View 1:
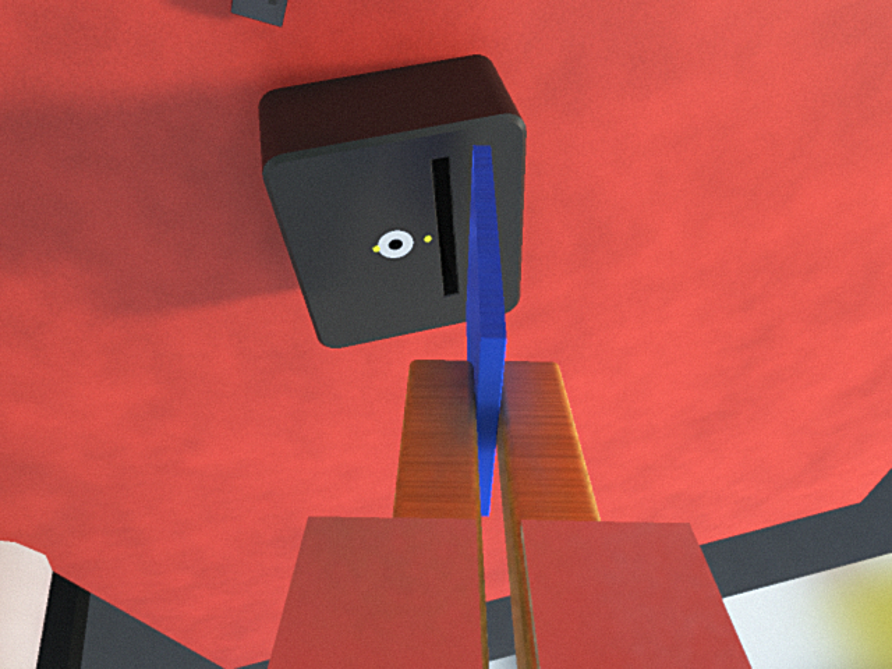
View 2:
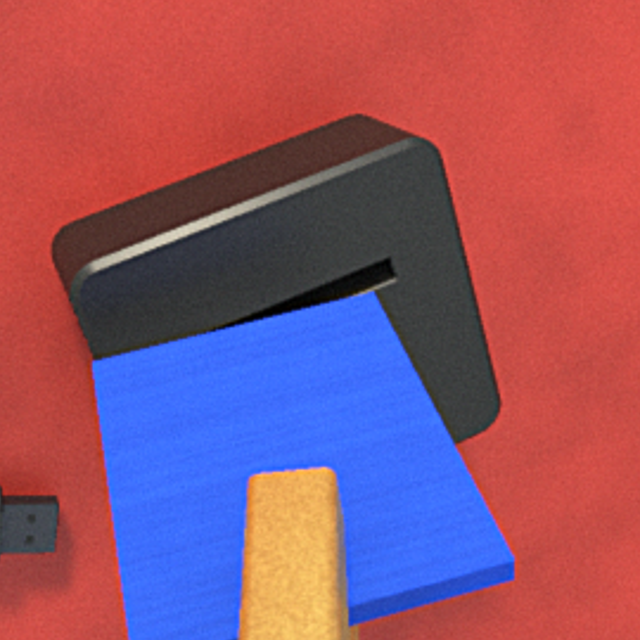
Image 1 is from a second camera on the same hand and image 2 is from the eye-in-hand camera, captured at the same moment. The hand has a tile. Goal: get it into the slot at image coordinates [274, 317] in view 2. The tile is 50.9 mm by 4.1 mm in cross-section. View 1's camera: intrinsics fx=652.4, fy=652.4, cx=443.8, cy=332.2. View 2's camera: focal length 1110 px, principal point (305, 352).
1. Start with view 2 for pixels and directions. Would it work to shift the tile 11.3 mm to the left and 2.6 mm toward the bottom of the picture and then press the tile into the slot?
Not yet. That move goes the wrong way. Tilt the tile's rear end 5° to the right and 14° toward the top of the picture, pivoting on its leading end. Roll it 5° anticlockwise, as seen from its rear end. Move the tile 11.3 mm to the right and 2.6 mm toward the bottom of the picture. Then guide it straight in.
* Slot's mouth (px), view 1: (446, 234)
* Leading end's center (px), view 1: (477, 236)
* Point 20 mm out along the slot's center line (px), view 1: (462, 283)
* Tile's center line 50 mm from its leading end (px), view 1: (482, 374)
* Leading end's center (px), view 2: (236, 335)
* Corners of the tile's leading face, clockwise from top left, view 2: (91, 361), (372, 291), (375, 310), (97, 379)
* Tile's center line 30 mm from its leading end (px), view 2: (270, 442)
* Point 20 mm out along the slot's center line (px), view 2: (307, 352)
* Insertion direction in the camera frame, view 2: [-0.32, -0.34, 0.89]
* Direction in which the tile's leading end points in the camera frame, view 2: [-0.23, -0.57, 0.79]
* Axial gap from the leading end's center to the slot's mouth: 14.0 mm
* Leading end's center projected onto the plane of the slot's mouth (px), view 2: (216, 311)
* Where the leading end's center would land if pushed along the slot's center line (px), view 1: (464, 202)
